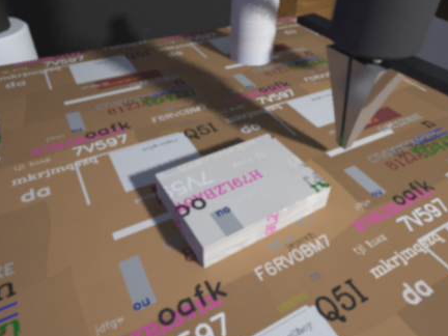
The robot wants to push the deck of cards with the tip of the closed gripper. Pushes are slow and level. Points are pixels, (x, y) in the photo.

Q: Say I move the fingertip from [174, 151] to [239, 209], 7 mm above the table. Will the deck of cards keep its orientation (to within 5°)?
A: No.
